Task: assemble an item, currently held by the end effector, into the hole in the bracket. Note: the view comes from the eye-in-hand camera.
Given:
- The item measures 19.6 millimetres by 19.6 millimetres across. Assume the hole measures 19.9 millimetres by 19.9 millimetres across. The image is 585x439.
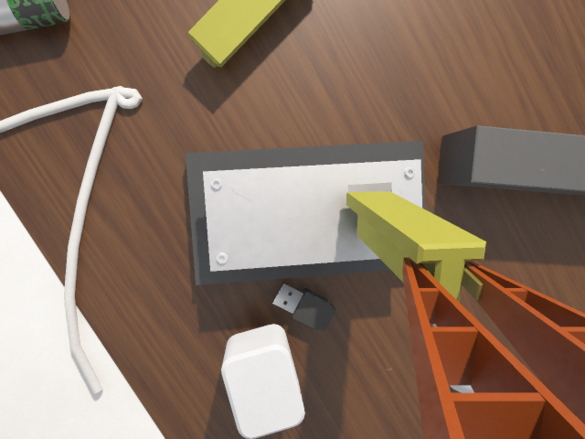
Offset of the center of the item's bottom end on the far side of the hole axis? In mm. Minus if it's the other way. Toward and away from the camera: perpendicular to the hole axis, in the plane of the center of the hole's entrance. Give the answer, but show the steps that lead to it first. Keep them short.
Tip at [366, 213], hole at [370, 205]
Gap along the axis ≈ 3.4 mm
Pushed straight in, it lands at [364, 212]
Its miss has a component of 5.0 px to the near side
Scale that way ≈ 2.18 px/mm
Offset = 5.0 / 2.18 = 2.3 mm
=> -2.3

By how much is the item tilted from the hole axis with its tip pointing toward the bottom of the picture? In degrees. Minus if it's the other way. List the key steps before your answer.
Tip at [366, 213]
50 mm back along its center line: [416, 251]
If it were straight, that would be at [407, 221]
The difference has a component of 28.1 px toward the bottom of the picture
At about 3.11 px/mm, that's 28.1 / 3.11 = 9.0 mm
Its back end leans asin(9.0 / 50) = 10° that way, so its tip points toward the top of the picture
=> -10

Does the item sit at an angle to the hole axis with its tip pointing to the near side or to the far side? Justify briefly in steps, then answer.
Tip at [366, 213]
50 mm back along its center line: [416, 251]
If it were straight, that would be at [407, 221]
The difference has a component of 15.1 px to the far side
At about 3.01 px/mm, that's 15.1 / 3.01 = 5.0 mm
Its back end leans asin(5.0 / 50) = 6° that way, so its tip points to the near side
=> near side
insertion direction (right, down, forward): [-0.08, -0.07, 0.99]
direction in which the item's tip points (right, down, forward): [-0.15, -0.26, 0.95]
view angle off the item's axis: 24 deg
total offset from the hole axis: 4.2 mm
